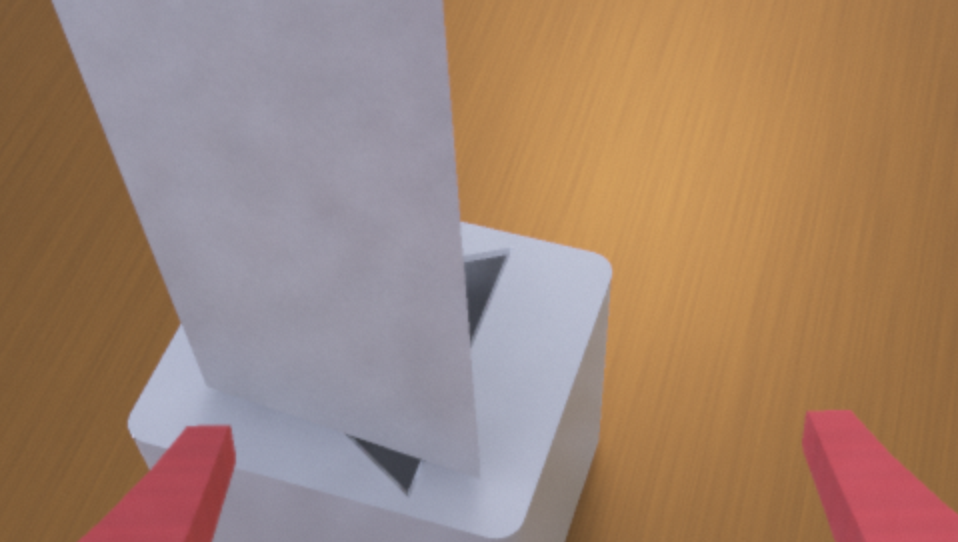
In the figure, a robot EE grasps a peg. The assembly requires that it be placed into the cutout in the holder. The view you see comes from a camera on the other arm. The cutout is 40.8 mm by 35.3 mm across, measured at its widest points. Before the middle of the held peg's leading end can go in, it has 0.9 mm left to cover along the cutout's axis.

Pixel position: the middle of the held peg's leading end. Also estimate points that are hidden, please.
(377, 365)
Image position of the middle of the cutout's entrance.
(377, 343)
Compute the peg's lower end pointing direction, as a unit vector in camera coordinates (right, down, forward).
[0.02, 0.51, 0.86]
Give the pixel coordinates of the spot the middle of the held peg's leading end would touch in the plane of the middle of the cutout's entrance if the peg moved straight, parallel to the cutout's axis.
(378, 369)
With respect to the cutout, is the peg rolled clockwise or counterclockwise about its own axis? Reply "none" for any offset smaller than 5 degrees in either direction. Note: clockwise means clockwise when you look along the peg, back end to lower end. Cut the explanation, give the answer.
counterclockwise
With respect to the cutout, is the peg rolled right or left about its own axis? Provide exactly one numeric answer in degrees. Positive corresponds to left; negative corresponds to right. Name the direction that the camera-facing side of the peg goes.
-26
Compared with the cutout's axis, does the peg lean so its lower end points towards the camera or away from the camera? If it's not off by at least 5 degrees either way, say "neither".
neither
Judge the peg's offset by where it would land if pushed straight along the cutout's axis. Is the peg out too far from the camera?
No
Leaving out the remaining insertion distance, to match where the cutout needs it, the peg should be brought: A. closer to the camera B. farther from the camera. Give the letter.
B
